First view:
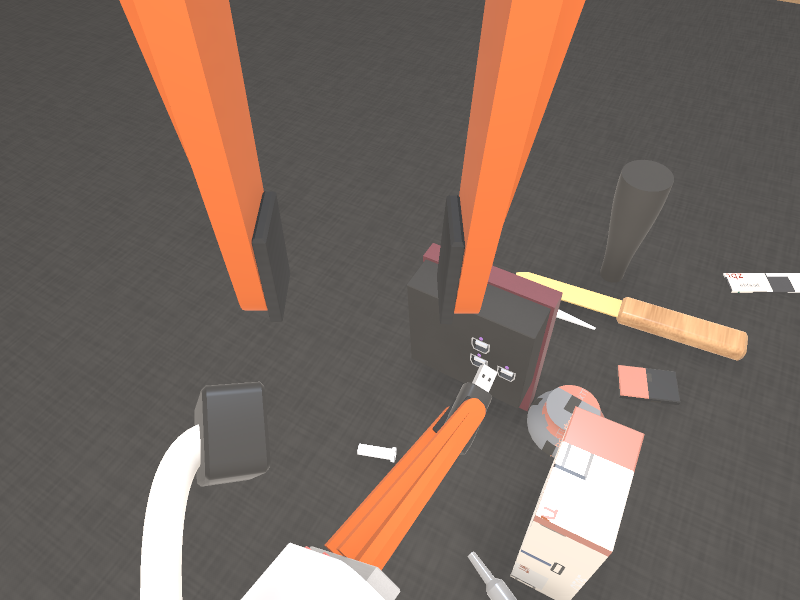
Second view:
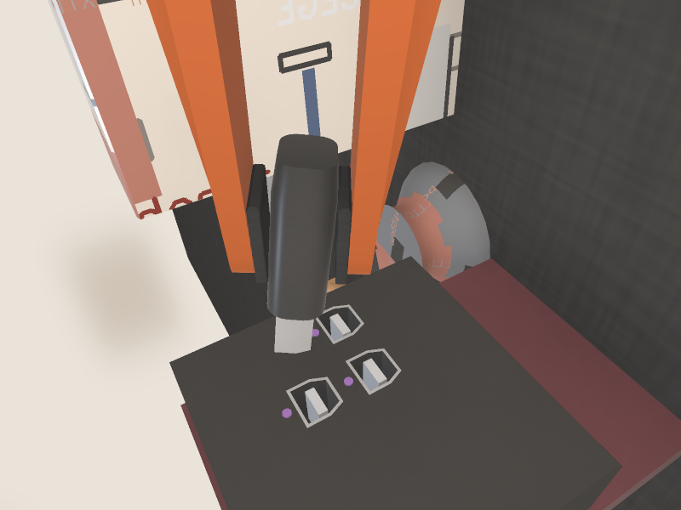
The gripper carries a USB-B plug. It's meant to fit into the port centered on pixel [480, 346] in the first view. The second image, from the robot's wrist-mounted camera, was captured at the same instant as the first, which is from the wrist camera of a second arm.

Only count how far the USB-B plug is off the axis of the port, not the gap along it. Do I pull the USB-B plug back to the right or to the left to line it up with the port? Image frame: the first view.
left
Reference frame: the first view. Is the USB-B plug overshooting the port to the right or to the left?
right
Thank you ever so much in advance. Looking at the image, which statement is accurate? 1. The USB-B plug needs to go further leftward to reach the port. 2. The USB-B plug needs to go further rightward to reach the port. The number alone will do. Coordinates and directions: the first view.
1
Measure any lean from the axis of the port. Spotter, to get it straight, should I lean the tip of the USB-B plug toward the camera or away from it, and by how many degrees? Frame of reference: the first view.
Away from the camera, 10°
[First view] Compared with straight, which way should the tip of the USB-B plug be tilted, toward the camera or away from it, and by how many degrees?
Away from the camera, 10°
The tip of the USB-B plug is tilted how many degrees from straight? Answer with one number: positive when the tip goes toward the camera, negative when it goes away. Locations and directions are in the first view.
+10°
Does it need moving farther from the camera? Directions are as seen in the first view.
Yes.
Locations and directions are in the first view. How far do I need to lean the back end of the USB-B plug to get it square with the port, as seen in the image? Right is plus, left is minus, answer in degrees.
-5°
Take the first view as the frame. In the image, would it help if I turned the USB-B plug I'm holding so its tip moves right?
Yes
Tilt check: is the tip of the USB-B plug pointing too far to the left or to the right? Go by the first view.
left
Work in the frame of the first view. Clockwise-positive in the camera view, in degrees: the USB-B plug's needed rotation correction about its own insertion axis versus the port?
-29°
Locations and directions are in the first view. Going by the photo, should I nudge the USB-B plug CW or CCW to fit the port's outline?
Nudge it 29° CCW.
